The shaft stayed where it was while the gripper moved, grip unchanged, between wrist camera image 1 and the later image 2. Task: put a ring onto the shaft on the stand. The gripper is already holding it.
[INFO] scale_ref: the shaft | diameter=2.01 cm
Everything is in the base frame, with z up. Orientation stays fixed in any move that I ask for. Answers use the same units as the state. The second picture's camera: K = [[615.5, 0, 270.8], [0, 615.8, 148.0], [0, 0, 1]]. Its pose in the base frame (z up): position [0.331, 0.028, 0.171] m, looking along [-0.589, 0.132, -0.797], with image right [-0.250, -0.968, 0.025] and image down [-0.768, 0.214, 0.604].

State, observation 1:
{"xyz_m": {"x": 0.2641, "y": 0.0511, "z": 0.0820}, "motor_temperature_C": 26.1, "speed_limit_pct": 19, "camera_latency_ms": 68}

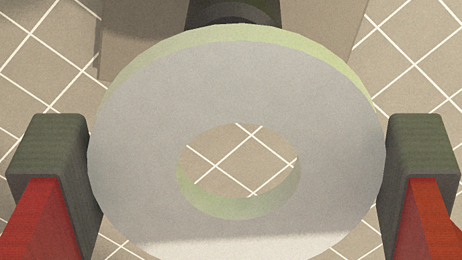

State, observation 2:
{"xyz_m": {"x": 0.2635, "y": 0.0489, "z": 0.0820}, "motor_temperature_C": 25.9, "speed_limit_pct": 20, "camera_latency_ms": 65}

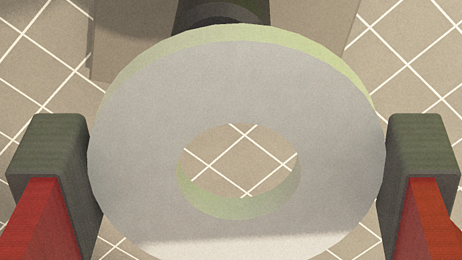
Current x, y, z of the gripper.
{"x": 0.2635, "y": 0.0489, "z": 0.0820}

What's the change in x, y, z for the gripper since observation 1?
{"x": -0.0006, "y": -0.0022, "z": 0.0000}

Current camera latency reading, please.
65 ms
